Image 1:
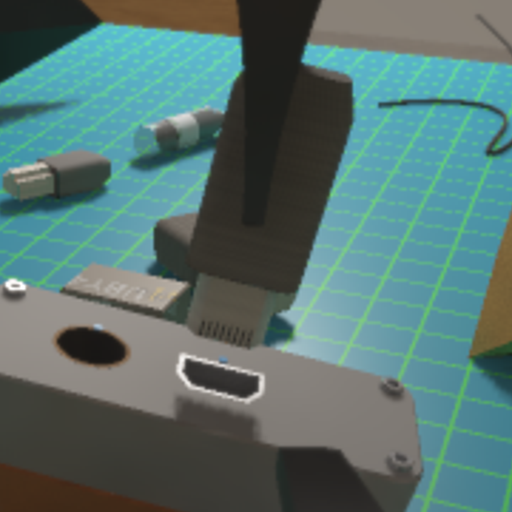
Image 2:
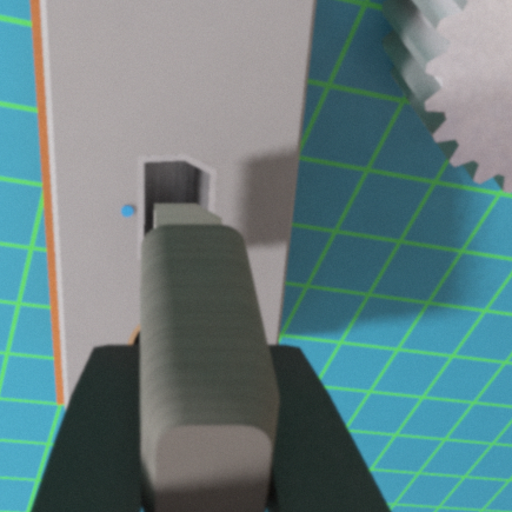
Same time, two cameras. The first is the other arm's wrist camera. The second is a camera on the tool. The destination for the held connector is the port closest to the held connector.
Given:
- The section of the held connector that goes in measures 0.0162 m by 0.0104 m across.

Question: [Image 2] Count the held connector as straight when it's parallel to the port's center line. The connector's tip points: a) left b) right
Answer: b
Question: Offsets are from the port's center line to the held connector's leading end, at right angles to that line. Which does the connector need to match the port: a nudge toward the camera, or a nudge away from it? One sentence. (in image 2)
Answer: It needs a nudge toward the camera.
